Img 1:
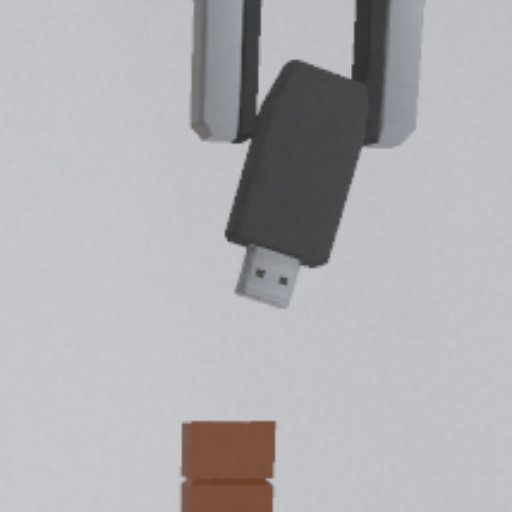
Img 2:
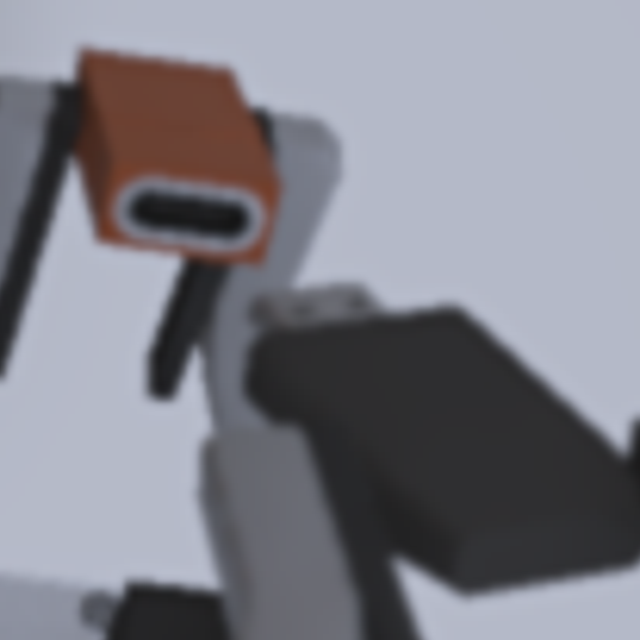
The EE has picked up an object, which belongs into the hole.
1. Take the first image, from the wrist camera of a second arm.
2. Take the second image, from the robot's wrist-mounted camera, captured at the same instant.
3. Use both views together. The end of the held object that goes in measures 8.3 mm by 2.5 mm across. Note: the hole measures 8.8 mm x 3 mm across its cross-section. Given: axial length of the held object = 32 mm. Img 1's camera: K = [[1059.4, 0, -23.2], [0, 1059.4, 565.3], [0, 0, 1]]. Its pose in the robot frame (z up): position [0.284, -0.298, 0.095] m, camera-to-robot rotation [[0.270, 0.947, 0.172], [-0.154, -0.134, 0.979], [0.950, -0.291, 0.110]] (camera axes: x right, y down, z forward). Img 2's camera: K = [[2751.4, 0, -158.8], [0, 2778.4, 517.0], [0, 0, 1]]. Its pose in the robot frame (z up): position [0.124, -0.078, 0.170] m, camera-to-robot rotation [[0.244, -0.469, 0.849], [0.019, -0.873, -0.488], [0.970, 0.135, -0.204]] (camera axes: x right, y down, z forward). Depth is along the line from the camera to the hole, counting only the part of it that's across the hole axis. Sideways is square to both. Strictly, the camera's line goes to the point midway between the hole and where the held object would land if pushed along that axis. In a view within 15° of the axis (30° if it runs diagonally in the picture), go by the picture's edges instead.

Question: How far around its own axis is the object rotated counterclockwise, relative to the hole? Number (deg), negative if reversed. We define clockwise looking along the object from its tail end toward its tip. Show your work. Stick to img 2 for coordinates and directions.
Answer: Across its tip, its midline runs from [245, 310] to [364, 294]
Matched to the hole, that would run from [247, 301] to [362, 303]
So it's rolled about 9° counterclockwise
Answer: 9
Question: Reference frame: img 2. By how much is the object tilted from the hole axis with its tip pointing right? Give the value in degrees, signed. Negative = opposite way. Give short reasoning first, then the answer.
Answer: Tip at [305, 302]
30 mm back along its center line: [539, 537]
If it were straight, that would be at [402, 539]
The difference has a component of 131.0 px right
At about 18.89 px/mm, that's 131.0 / 18.89 = 6.9 mm
Its tail end leans asin(6.9 / 30) = 13° that way, so its tip points left
Answer: -13
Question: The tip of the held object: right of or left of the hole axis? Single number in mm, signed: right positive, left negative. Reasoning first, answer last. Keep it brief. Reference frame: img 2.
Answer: Tip at [305, 302], hole at [189, 215]
Gap along the axis ≈ 17.0 mm
Pushed straight in, it lands at [262, 197]
Its miss has a component of 74.3 px right
Scale that way ≈ 14.75 px/mm
Offset = 74.3 / 14.75 = 5.0 mm
Answer: 5.0
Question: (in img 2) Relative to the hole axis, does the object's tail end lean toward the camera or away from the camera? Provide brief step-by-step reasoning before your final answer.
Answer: Tip at [305, 302]
30 mm back along its center line: [539, 537]
If it were straight, that would be at [402, 539]
The difference has a component of 55.9 px away from the camera
At about 15.74 px/mm, that's 55.9 / 15.74 = 3.6 mm
Its tail end leans asin(3.6 / 30) = 7° that way, so its tip points toward the camera
Answer: Away
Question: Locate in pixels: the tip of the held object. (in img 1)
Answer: [261, 301]
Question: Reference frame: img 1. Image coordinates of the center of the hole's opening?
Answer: [228, 421]
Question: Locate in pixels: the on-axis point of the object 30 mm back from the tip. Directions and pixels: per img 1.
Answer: [322, 88]
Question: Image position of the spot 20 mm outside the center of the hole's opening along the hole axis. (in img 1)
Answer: [232, 277]
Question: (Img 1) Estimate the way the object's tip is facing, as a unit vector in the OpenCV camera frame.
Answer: [-0.26, 0.96, 0.11]
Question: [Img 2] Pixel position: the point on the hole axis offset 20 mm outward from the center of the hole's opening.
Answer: [233, 341]
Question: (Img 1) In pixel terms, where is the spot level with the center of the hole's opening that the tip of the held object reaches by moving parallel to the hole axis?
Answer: [257, 421]
